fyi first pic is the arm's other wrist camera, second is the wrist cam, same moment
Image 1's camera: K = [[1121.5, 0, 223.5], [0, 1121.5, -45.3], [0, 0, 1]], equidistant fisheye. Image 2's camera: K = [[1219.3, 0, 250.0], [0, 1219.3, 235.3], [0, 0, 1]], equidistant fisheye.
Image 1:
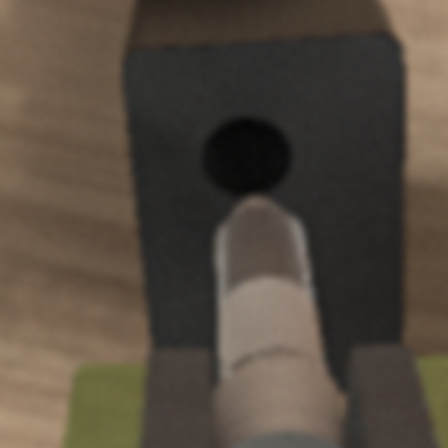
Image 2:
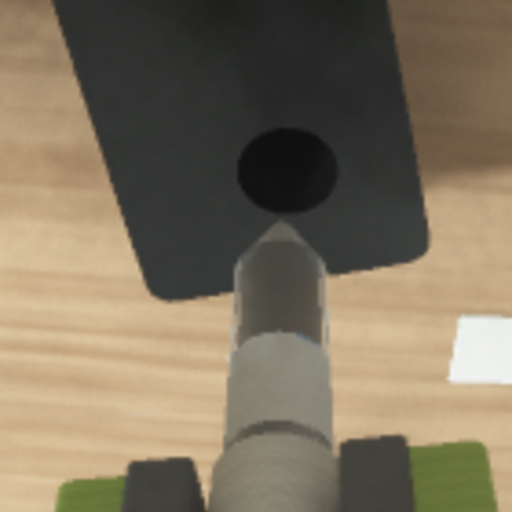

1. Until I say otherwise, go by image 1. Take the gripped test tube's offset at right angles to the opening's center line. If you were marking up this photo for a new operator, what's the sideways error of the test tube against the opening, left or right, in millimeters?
Right, 0.9 mm

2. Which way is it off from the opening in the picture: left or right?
Right

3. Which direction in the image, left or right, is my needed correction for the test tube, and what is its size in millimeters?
Left, 0.9 mm
